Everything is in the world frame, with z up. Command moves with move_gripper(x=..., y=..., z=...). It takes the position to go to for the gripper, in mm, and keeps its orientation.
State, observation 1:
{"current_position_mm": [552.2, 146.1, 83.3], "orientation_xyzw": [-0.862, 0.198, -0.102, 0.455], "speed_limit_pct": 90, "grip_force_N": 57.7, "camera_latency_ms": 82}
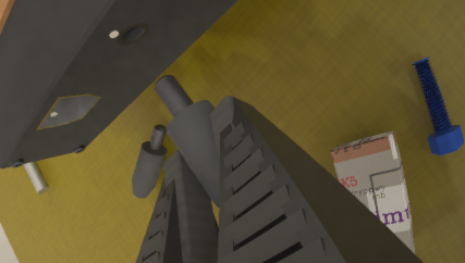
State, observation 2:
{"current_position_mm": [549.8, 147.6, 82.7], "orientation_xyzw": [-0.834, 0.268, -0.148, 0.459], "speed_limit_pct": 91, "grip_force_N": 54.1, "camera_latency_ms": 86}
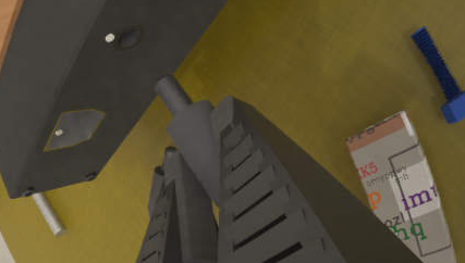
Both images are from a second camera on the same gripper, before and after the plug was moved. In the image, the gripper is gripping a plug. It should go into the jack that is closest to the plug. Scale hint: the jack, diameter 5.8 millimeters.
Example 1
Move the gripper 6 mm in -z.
move_gripper(x=549.8, y=147.6, z=76.7)
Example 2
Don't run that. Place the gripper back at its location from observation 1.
move_gripper(x=552.2, y=146.1, z=83.3)
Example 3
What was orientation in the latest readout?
[-0.834, 0.268, -0.148, 0.459]
